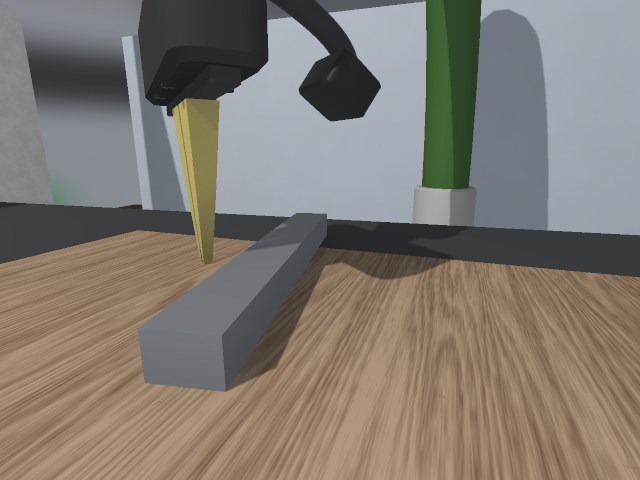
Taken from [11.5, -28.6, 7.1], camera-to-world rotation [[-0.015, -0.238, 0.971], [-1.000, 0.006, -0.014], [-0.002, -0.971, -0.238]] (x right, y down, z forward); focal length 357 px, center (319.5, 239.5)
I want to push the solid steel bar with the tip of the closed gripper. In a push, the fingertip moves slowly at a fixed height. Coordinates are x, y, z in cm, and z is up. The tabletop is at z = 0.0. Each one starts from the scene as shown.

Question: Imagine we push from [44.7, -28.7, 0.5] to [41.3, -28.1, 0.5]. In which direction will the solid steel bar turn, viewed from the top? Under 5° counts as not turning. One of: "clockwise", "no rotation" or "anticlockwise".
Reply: no rotation

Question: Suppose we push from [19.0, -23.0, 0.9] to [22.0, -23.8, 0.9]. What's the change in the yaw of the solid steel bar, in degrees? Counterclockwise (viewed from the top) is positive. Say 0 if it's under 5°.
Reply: 0
